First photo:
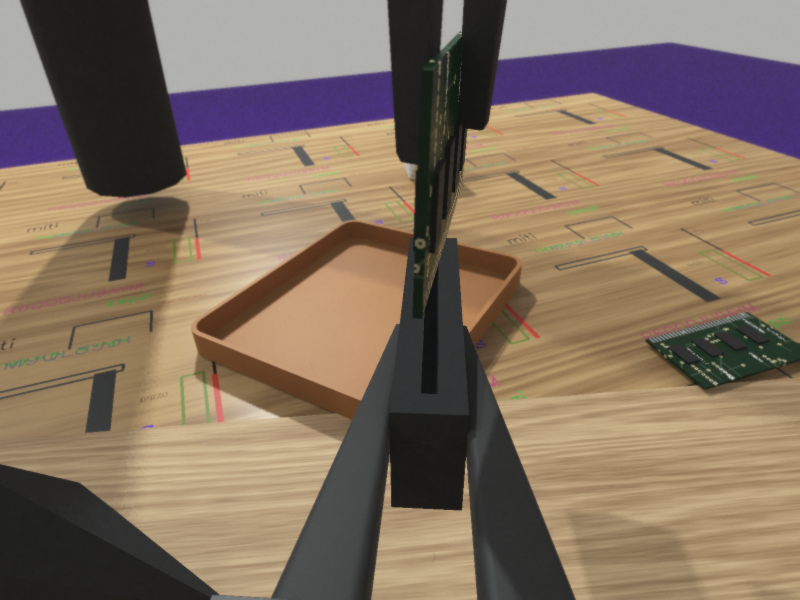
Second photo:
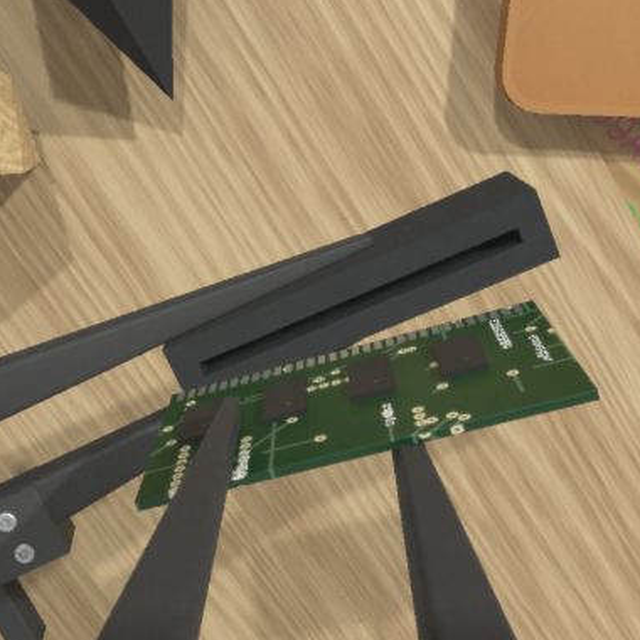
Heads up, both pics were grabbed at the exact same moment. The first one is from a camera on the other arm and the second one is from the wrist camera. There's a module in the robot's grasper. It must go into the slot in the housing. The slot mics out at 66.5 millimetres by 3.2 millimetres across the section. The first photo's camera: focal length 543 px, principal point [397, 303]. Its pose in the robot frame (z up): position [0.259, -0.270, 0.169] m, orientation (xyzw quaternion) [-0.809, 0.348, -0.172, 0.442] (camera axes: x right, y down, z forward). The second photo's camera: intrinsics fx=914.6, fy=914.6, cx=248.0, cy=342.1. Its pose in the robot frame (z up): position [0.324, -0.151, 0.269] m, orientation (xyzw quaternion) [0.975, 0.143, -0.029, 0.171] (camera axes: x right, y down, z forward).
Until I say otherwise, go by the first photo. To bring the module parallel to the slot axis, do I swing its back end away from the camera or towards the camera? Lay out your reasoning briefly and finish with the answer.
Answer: If it were straight, the module would be seen about 67° from end-on
It's seen about 65° from end-on
Its back end leans 67 - 65 = 2° towards the camera, so its leading end points away from the camera
So: Away

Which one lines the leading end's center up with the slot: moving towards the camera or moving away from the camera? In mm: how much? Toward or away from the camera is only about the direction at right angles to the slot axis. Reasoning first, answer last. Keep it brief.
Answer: The first photo: leading end at [442, 236], slot at [431, 302]
The second photo: leading end at [347, 352], slot at [355, 304]
Let g be the gap along the axis, d the offset away from the first photo's camera, and s the offset to the right in the first photo
s ≈ 2.1 mm
In the first photo it looks 14.2 mm out along the axis: 0.86 g + 0.5 d = 14.2
In the second photo it looks -3.3 mm across the axis (right is positive): 0.99 d + 0.17 s = -3.3
Solving: g = 18.7 mm, d = -3.7 mm
So: Away, 3.7 mm

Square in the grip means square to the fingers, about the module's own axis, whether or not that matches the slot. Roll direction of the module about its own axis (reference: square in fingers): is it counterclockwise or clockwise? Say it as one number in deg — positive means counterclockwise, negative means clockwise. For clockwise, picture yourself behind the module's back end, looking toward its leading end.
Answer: 17

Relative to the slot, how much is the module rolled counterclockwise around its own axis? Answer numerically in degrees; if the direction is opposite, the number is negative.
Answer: -8

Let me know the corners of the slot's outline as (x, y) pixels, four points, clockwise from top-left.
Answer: [427, 245], [438, 245], [438, 394], [420, 393]

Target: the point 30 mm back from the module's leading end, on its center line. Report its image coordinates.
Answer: [452, 88]

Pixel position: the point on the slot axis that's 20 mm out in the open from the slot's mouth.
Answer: [433, 223]

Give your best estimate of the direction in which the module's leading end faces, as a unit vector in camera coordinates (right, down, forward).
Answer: [-0.01, 0.85, 0.53]

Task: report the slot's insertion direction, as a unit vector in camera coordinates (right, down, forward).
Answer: [0.01, 0.86, 0.50]

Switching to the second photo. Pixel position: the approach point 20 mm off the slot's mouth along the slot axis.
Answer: [363, 336]

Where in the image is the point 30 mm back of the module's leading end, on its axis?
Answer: [355, 427]

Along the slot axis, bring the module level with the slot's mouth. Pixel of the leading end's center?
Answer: [342, 321]

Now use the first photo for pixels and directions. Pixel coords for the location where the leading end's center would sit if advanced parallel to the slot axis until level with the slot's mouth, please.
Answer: [440, 311]

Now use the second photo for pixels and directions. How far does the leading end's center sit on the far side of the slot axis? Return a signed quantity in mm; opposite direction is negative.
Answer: 2.8
